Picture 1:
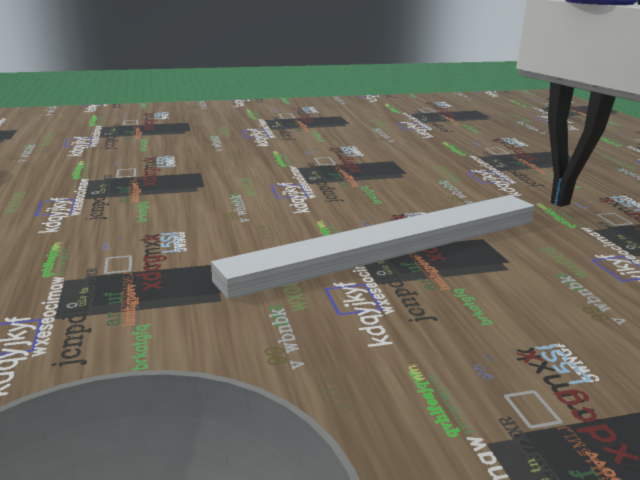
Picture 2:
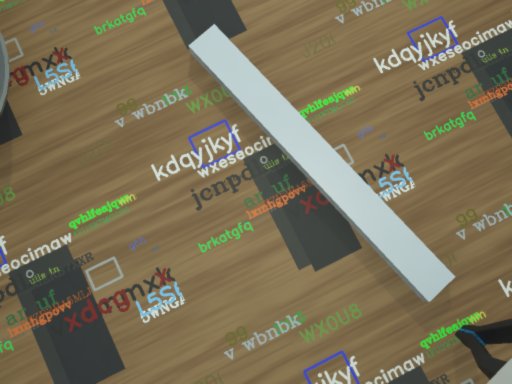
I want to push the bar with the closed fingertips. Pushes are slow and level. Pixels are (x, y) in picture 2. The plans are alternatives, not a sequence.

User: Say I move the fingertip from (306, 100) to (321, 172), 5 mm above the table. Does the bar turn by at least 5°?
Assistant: No

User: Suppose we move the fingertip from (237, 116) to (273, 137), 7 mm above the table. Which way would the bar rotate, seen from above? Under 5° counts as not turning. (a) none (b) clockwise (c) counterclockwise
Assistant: a

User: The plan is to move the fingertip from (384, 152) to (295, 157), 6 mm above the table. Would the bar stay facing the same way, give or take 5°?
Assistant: Yes.

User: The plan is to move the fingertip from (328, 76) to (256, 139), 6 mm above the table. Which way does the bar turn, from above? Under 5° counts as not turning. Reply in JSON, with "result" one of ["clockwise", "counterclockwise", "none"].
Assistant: {"result": "counterclockwise"}

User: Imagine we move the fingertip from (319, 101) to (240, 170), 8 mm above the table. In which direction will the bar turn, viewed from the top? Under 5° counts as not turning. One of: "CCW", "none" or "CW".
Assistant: CCW

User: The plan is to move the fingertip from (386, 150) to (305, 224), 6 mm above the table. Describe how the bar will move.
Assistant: It slides, and turns clockwise by about 25° (seen from above).

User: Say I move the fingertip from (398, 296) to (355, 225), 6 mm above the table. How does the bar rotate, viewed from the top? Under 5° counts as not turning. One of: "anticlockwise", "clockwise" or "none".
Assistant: none

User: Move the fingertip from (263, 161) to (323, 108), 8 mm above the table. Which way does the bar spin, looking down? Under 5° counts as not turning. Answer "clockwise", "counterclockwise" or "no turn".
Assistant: clockwise

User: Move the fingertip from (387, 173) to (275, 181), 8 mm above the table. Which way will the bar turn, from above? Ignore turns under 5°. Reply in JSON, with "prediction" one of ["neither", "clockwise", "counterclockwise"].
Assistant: {"prediction": "clockwise"}

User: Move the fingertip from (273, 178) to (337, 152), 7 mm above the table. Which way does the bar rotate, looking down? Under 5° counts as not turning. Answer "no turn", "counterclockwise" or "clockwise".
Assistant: no turn
